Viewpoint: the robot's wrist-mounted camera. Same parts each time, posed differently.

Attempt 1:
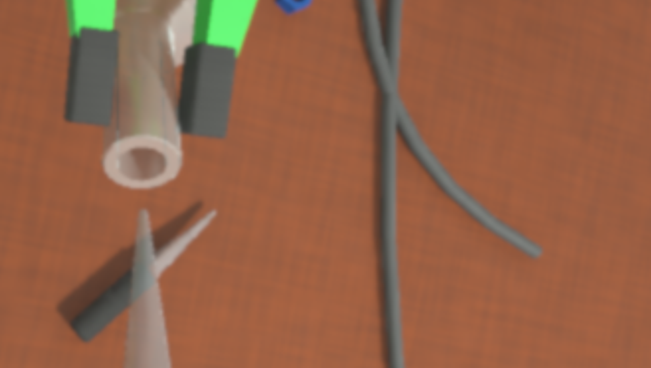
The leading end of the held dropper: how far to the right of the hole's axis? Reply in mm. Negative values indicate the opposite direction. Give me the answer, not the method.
0.0
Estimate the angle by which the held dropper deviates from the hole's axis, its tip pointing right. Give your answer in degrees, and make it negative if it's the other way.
0
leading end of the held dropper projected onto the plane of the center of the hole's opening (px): (141, 164)
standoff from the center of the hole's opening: 11.9 mm

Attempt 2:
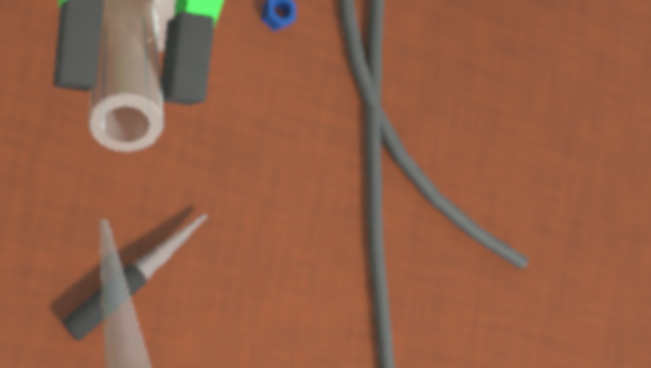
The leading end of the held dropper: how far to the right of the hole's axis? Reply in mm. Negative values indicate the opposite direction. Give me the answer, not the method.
-4.4
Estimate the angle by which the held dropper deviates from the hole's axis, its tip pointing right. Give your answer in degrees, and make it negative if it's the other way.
-8
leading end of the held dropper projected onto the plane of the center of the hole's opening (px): (105, 135)
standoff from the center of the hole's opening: 24.5 mm

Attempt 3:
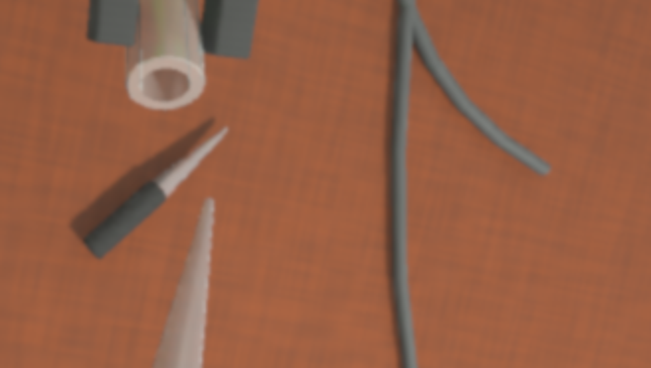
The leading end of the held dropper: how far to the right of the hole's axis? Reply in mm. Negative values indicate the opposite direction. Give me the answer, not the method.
7.2
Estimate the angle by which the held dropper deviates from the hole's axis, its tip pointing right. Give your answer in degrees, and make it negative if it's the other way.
13
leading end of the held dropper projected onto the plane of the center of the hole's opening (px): (201, 83)
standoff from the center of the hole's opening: 27.2 mm

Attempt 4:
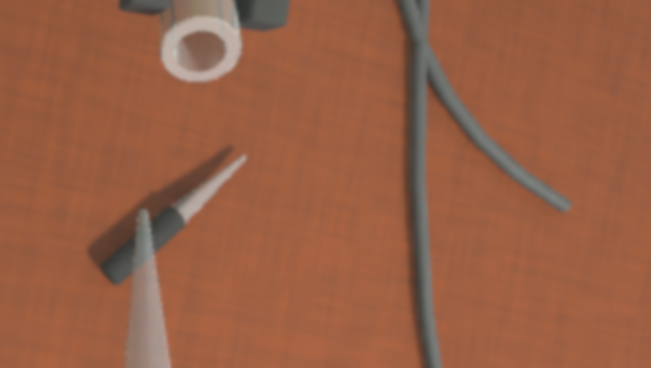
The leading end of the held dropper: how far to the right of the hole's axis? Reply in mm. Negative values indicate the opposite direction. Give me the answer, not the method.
-12.8
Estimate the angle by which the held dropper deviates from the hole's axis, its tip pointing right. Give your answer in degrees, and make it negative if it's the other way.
0
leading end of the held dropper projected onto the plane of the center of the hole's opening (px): (140, 108)
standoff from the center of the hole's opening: 27.4 mm

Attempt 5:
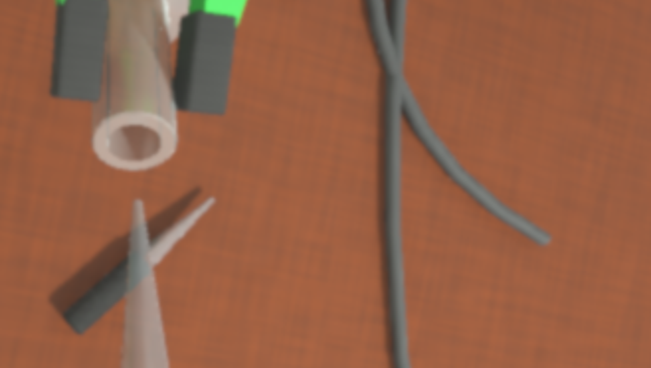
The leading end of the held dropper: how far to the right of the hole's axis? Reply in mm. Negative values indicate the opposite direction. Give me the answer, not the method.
0.3
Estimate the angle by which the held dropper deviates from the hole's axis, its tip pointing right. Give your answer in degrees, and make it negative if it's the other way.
-1
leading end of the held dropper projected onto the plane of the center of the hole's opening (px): (136, 166)
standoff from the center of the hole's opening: 8.6 mm

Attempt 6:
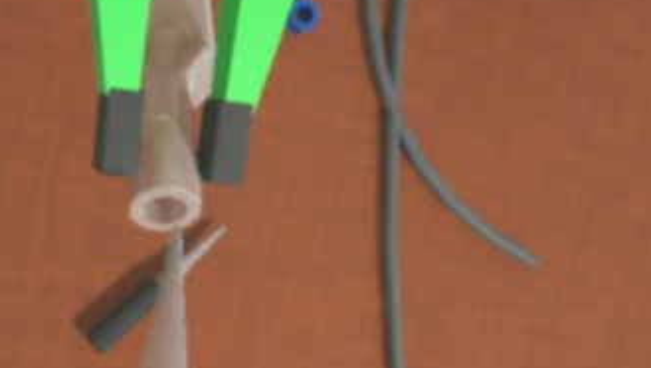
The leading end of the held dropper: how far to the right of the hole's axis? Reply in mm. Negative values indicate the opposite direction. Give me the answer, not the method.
2.3
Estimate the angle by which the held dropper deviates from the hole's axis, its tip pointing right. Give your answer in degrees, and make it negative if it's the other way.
6
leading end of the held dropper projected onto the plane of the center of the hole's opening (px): (174, 183)
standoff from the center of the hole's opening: 11.1 mm
